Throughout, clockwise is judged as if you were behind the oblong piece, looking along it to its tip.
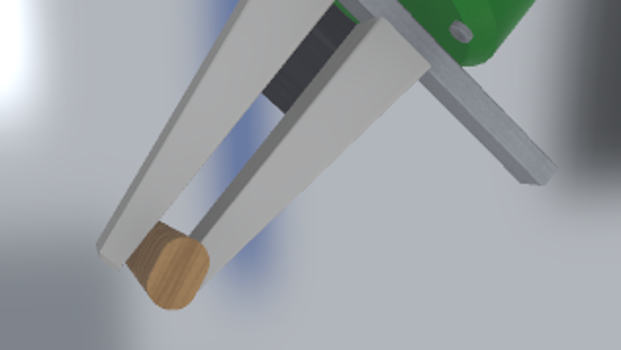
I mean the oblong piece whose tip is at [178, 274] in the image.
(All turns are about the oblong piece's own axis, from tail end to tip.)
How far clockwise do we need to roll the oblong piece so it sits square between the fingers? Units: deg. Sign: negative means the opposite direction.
-11
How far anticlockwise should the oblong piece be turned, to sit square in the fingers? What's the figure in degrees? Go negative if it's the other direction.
11
